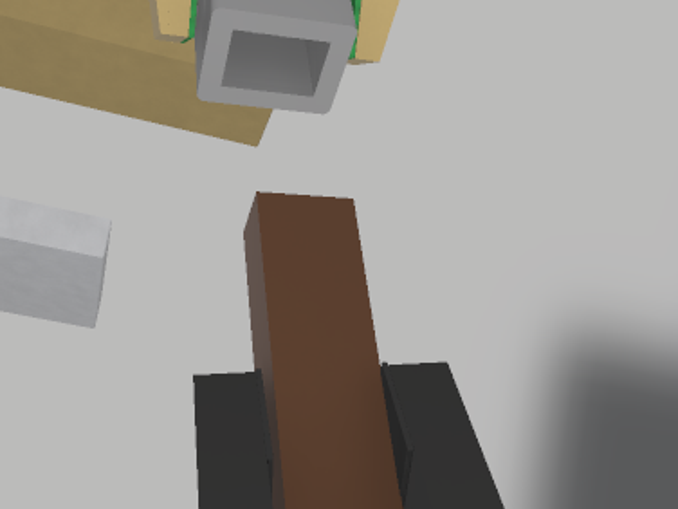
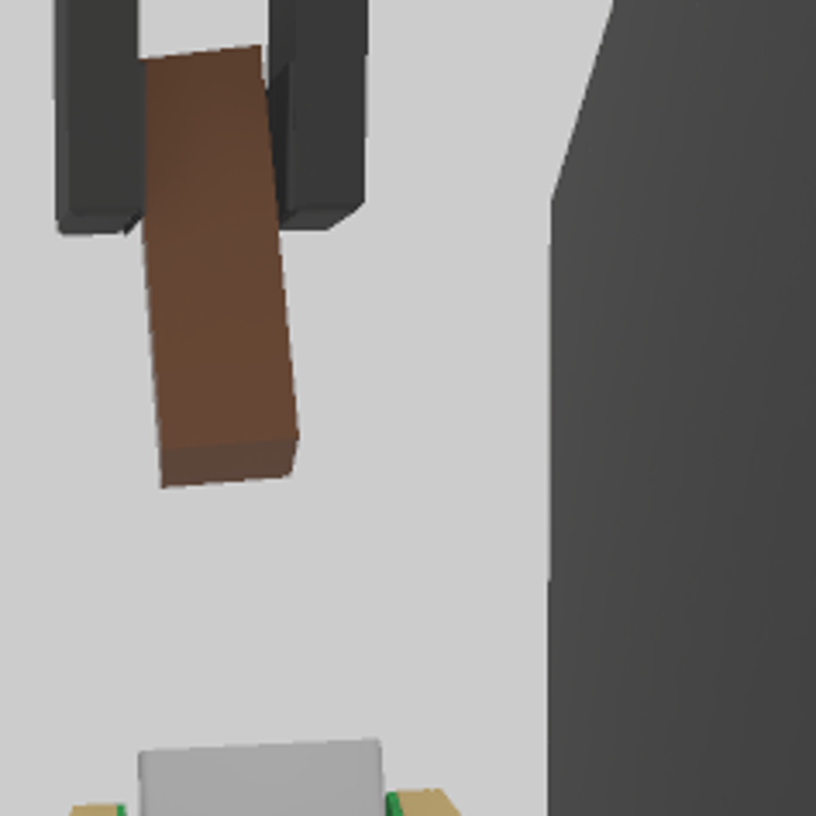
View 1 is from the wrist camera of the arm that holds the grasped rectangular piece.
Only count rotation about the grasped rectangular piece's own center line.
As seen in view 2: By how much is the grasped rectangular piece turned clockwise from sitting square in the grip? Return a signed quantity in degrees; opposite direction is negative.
-9
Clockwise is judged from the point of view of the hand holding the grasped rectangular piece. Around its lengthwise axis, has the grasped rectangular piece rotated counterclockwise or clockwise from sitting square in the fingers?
Clockwise
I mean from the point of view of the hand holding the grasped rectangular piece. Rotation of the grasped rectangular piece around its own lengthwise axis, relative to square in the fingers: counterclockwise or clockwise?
Clockwise
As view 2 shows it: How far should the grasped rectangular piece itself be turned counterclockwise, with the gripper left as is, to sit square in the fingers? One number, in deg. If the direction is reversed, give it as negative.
-9
